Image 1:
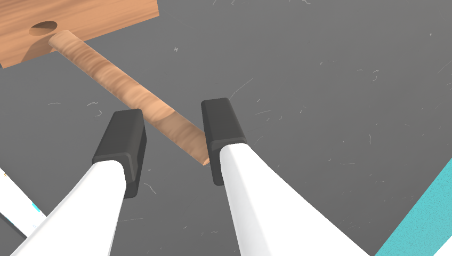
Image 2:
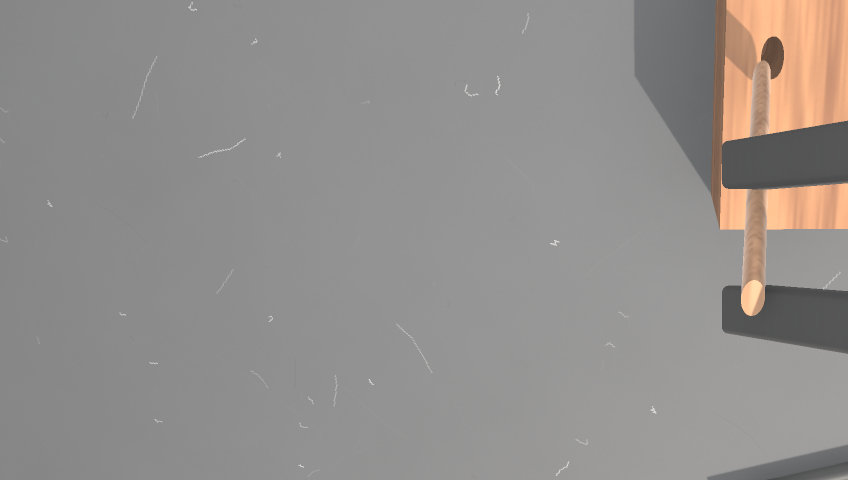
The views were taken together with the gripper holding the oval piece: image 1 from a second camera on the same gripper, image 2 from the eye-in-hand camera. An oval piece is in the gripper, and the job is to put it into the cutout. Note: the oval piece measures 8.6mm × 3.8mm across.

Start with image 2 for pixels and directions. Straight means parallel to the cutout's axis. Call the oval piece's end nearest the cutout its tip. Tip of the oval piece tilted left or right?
Right
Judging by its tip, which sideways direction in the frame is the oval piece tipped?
Right
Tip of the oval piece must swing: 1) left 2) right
1
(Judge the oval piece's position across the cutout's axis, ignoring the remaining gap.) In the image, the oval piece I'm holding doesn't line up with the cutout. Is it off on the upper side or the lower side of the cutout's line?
lower
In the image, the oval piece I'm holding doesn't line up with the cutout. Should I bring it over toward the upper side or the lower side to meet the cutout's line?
upper
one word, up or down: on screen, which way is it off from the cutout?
down
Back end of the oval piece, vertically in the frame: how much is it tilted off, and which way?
21°, down
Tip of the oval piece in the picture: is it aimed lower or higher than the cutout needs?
higher
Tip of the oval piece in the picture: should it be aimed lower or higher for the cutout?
lower
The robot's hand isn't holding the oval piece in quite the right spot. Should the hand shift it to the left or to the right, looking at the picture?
It should shift it to the right.
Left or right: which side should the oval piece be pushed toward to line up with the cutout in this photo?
right
